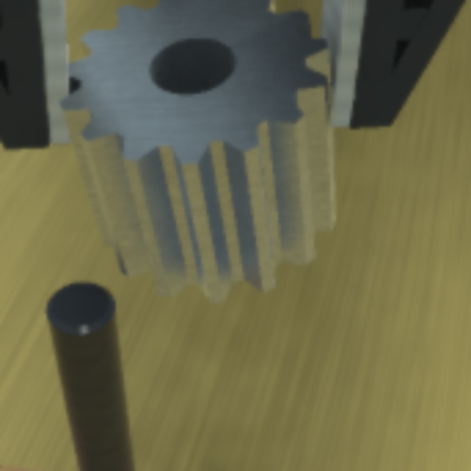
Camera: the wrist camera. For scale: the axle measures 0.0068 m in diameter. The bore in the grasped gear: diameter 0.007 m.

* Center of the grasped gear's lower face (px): x=217, y=205
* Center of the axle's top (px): x=80, y=303
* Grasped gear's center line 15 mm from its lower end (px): x=195, y=81
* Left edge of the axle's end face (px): x=50, y=305
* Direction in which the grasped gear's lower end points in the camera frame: [0.19, 0.74, 0.64]
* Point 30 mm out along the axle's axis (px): x=39, y=41
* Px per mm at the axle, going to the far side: 7.9
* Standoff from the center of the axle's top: 9 mm
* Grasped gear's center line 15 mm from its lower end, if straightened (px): x=215, y=71
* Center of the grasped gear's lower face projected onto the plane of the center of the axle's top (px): x=218, y=273

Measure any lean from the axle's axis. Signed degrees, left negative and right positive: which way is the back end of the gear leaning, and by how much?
-7°

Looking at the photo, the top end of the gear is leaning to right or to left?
left

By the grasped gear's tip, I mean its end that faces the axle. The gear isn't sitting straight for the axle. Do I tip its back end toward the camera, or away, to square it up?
Away

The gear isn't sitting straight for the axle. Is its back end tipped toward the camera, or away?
Toward

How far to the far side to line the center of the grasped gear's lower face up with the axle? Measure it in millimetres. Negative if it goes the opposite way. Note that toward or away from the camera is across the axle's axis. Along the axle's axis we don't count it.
-2

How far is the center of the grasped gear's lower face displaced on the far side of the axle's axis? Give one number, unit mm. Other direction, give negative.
2
